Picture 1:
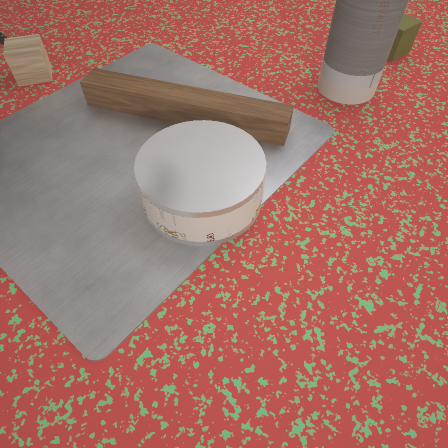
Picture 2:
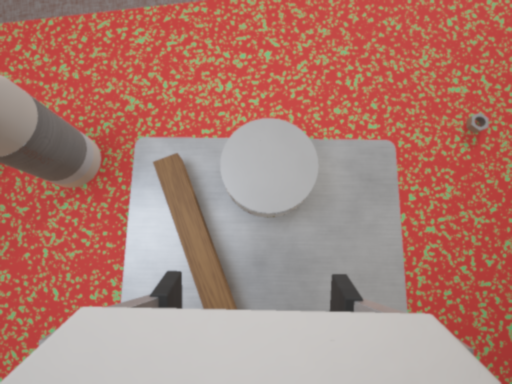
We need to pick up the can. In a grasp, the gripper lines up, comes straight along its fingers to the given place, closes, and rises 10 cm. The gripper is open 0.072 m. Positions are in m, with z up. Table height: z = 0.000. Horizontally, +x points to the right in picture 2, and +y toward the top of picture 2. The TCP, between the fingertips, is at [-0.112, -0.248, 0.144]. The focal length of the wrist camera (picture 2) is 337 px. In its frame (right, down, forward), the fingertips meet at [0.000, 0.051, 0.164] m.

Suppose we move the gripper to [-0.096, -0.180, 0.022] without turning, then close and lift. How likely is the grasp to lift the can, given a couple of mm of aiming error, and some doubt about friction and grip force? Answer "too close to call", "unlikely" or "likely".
unlikely

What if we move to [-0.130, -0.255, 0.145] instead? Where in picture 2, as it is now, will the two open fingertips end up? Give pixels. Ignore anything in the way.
[143, 311] and [291, 314]

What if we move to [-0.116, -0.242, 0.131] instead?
[179, 281] and [315, 284]

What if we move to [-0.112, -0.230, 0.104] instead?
[196, 258] and [313, 261]

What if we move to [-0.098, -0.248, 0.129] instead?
[214, 292] and [349, 295]
